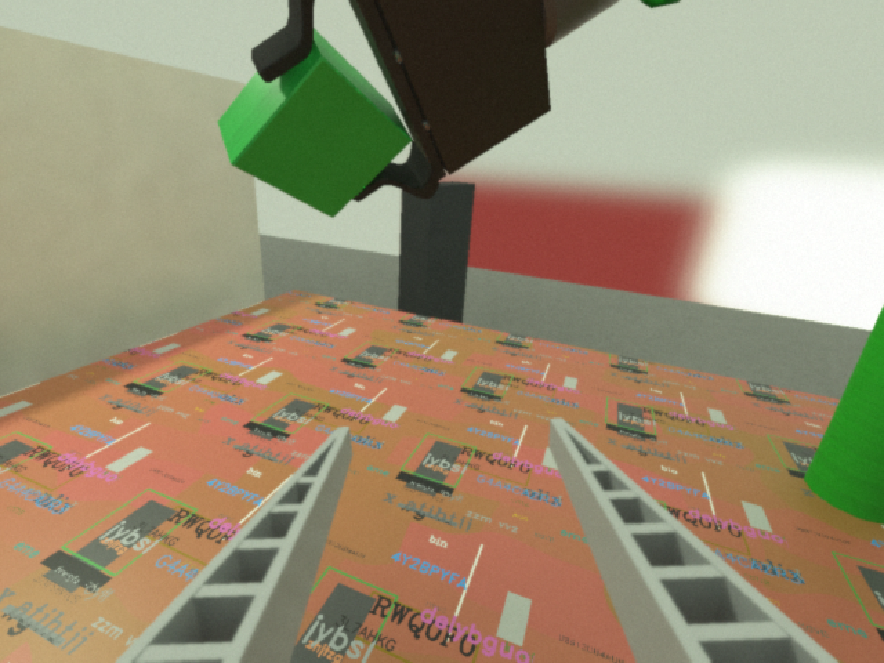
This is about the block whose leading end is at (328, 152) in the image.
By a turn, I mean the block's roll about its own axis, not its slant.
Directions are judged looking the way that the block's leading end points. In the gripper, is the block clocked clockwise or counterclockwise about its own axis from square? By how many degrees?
clockwise, 17°
